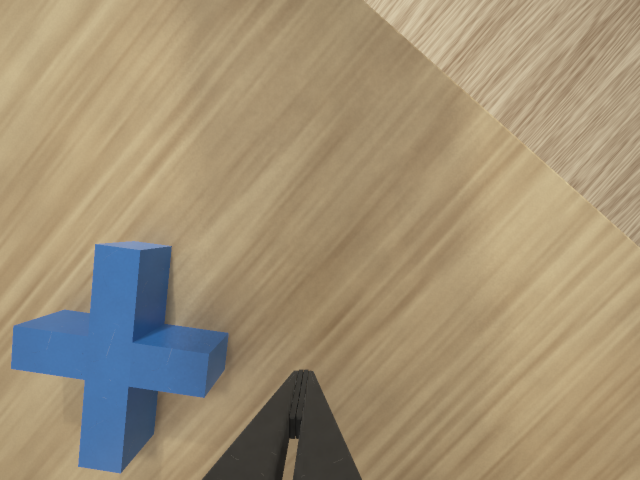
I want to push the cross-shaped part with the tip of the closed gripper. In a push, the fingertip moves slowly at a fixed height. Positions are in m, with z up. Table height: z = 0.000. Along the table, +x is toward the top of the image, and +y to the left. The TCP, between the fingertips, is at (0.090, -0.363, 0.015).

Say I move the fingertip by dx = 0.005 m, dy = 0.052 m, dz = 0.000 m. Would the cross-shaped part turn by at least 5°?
No
